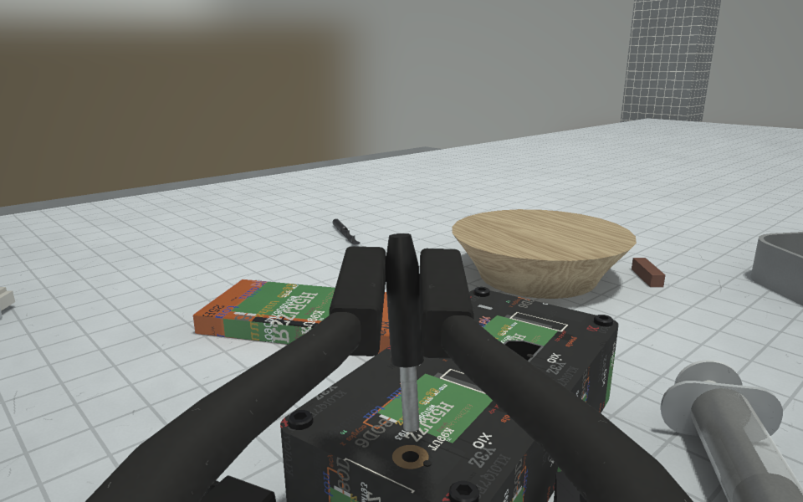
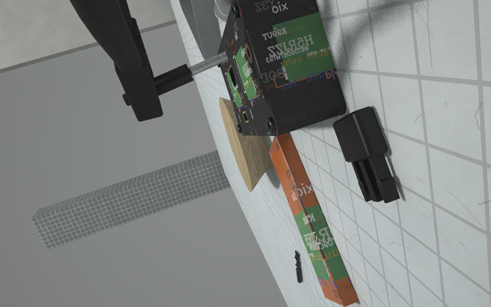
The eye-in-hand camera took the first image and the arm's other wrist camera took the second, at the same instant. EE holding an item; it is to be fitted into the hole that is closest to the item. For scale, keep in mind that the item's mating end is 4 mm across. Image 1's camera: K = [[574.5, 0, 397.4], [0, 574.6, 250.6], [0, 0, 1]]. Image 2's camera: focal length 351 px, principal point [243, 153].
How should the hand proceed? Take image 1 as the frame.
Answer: Swing the item's tail end 3 degrees right and 6 degrees to the near side, pivoting on its tip. Move the item 2.0 mm to the far side. Then push it straight in.
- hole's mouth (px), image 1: [410, 456]
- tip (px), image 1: [411, 429]
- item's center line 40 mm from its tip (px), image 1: [402, 271]
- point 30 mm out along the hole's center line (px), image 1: [410, 351]
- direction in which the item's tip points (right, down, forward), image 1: [0.06, 0.98, 0.21]
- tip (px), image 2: [227, 55]
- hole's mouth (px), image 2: [248, 53]
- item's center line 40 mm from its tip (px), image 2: [143, 92]
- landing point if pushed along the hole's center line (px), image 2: [248, 49]
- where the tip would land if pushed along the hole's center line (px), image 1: [411, 461]
